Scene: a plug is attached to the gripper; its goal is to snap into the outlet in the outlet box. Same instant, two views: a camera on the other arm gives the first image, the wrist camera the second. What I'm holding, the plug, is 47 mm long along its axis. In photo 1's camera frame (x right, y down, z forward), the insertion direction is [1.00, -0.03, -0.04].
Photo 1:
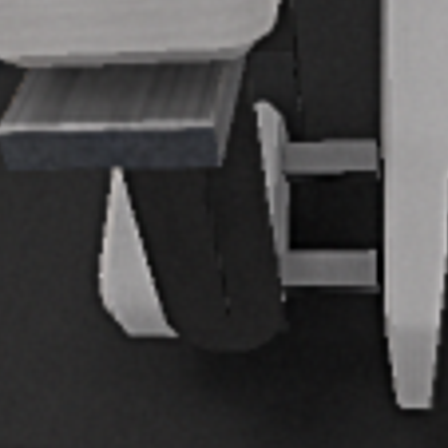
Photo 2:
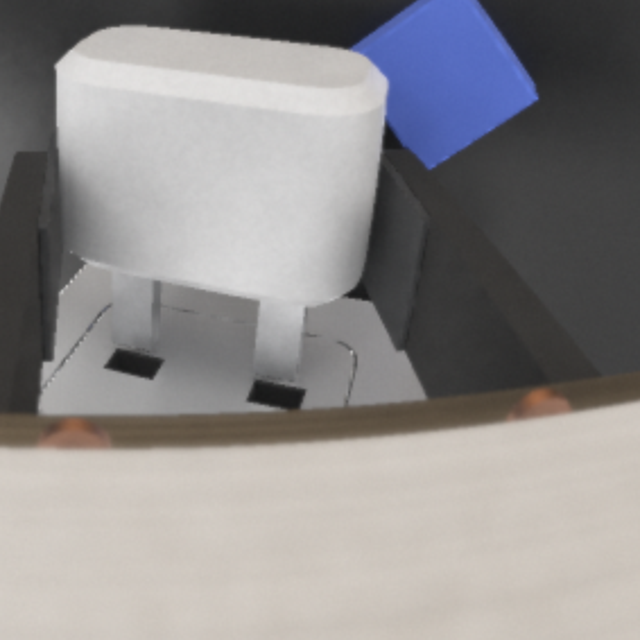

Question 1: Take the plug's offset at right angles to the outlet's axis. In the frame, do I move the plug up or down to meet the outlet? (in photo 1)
up
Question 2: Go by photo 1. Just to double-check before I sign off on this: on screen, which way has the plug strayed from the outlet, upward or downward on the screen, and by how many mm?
Downward, 2.3 mm
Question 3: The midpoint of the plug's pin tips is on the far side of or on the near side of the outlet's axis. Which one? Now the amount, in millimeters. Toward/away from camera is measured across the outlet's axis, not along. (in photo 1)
2.2 mm to the far side
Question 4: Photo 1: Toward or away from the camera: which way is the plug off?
Away from the camera
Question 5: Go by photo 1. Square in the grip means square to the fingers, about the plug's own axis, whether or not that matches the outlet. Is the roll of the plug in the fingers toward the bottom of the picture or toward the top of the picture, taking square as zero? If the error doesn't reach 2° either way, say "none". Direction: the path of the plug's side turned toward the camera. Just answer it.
Down
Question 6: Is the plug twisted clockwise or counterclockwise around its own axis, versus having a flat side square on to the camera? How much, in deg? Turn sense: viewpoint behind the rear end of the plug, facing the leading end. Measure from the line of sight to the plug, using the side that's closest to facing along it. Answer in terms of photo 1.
26° counterclockwise
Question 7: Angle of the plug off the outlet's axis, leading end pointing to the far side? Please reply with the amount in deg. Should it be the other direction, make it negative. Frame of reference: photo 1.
0
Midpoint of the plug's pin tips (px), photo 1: [380, 214]
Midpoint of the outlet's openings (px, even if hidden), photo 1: [389, 201]
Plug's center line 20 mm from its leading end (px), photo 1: [268, 217]
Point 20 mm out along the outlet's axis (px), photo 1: [276, 204]
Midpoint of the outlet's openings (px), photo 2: [204, 379]
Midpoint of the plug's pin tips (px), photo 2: [204, 357]
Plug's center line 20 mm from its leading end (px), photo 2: [212, 242]
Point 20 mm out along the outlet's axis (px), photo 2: [213, 265]
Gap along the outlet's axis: 1.8 mm
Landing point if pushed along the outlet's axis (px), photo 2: [203, 367]
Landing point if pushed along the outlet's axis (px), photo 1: [390, 214]
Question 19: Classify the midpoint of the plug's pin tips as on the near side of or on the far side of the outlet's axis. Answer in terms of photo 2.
Far side
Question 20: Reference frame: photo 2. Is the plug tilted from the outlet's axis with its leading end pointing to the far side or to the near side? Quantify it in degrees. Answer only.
0°
